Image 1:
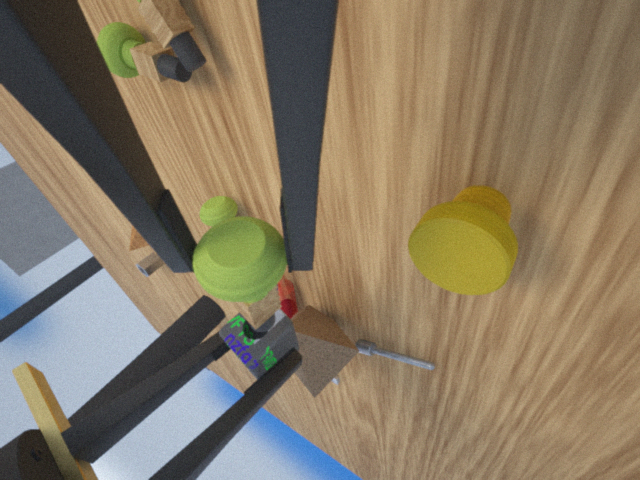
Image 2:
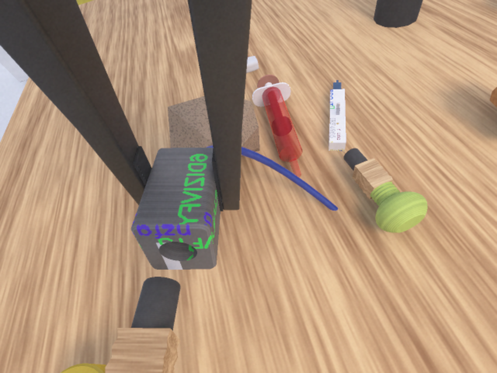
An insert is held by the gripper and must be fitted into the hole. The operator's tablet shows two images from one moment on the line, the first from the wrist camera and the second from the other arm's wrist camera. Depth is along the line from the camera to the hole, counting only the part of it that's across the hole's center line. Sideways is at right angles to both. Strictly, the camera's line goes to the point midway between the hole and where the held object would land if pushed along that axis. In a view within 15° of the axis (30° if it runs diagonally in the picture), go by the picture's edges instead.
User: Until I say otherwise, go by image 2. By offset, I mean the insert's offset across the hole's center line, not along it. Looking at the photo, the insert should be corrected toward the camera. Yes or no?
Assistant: Yes

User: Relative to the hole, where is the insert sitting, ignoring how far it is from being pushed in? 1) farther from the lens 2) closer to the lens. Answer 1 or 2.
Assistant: 1

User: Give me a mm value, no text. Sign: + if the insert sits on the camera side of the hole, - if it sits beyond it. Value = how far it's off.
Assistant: -3.8

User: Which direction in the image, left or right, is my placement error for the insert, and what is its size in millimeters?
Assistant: Left, 2.7 mm

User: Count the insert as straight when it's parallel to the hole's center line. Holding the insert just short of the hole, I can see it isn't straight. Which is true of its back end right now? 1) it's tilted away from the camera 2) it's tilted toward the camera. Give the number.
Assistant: 1
